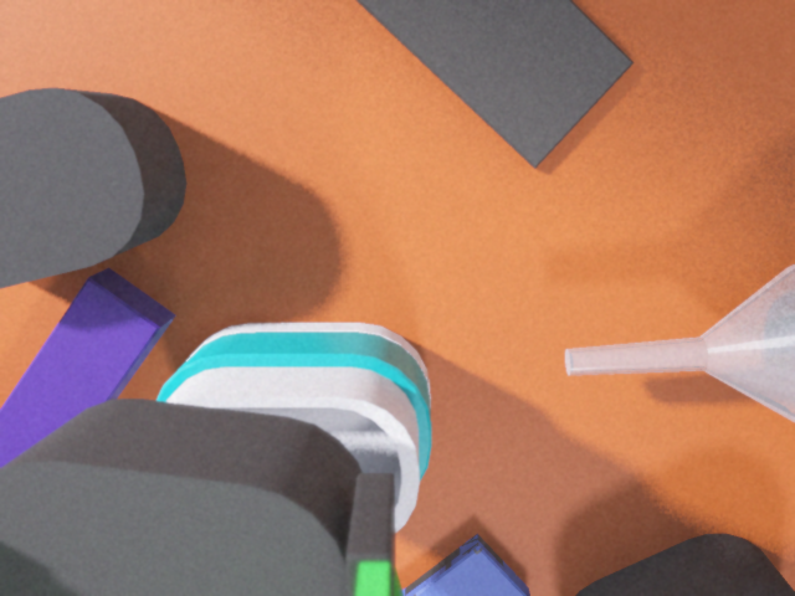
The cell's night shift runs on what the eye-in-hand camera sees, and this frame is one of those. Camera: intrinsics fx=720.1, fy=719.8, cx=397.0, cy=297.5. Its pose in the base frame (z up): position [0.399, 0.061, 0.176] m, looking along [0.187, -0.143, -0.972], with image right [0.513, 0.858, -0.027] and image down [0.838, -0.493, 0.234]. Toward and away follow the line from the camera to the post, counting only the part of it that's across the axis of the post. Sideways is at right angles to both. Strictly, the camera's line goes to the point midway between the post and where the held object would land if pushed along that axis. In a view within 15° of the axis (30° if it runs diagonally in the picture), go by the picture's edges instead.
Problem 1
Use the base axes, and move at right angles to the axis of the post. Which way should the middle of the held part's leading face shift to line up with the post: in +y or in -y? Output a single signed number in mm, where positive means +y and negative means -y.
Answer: 8.8
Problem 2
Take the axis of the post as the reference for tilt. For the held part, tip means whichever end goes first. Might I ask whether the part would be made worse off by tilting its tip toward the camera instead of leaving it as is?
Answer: No
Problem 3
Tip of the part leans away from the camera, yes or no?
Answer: Yes
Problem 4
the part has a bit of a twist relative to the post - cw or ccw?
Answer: cw
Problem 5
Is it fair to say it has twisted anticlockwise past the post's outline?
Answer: No
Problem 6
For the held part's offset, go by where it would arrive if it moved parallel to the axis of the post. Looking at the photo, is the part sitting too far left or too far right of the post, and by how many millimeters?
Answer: Too far left, 9.8 mm
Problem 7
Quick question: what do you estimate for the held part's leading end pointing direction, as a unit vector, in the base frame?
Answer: [0.06, 0.00, -1.00]
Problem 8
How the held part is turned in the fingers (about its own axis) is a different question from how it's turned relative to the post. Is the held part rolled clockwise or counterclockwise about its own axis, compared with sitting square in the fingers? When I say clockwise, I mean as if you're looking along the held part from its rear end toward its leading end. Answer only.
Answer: clockwise
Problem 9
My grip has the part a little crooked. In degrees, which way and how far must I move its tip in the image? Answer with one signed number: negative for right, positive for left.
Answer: 3°
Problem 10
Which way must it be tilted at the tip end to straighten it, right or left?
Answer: left
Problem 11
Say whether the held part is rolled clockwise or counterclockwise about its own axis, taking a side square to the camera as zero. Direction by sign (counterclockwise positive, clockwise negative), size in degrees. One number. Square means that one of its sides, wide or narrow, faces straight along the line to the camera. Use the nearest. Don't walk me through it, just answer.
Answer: 28
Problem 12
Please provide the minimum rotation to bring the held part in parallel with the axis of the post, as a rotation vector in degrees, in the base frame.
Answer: [0, 3, 0]
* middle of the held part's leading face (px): (208, 500)
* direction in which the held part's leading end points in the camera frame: [0.06, -0.18, 0.98]
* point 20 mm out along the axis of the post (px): (253, 530)
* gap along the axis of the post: 10.8 mm
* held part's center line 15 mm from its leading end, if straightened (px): (182, 545)
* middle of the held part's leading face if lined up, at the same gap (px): (264, 503)
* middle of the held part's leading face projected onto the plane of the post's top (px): (223, 473)
